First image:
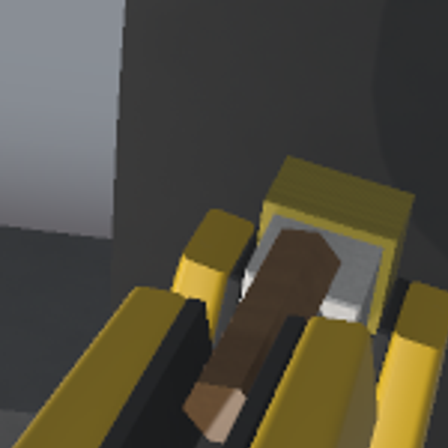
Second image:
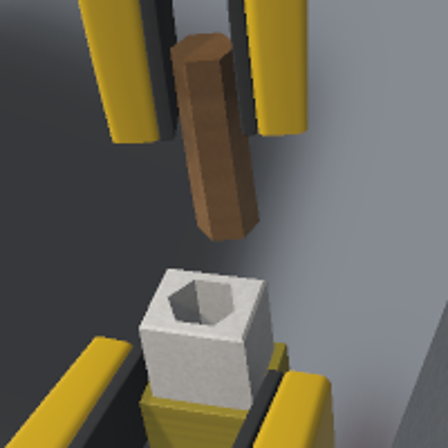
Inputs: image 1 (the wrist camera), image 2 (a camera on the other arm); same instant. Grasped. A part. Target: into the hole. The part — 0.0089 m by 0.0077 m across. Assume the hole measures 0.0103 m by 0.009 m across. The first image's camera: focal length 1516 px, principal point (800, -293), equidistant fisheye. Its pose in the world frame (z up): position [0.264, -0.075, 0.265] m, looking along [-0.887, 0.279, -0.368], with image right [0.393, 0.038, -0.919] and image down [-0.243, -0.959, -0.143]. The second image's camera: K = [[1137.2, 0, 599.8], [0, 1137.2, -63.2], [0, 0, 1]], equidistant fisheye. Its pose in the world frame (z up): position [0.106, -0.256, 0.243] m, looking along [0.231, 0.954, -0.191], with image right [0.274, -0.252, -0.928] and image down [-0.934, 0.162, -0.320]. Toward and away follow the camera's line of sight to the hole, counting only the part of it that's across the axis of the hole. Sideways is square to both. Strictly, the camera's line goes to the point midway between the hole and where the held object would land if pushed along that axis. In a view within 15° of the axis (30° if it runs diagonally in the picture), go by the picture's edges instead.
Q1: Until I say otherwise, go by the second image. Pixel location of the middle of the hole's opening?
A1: (203, 302)
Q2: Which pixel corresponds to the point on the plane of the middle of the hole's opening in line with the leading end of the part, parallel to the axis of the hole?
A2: (230, 241)
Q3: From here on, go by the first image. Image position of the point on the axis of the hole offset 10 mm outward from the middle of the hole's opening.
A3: (273, 382)
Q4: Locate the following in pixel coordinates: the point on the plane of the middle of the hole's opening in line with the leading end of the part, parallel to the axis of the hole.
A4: (311, 242)
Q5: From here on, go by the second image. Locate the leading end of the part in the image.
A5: (228, 223)
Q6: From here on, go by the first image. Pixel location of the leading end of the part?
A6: (304, 257)
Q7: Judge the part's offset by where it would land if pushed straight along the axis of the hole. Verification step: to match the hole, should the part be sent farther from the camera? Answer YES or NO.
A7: YES
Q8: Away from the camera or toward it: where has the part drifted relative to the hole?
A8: Toward it
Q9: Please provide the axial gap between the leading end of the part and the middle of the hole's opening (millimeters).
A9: 3.1
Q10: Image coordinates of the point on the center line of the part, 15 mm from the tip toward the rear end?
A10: (263, 337)
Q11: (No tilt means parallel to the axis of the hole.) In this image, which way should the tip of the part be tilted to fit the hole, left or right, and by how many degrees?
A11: Left, 2 degrees
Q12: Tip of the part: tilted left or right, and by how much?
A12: Right by 2°
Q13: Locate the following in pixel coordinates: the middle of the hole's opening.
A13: (295, 330)
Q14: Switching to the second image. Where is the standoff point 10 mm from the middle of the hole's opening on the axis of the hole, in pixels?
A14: (195, 242)
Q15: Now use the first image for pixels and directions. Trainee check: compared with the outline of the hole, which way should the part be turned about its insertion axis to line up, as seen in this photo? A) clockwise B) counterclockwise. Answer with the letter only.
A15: A
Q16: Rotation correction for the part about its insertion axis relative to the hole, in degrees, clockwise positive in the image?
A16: +15
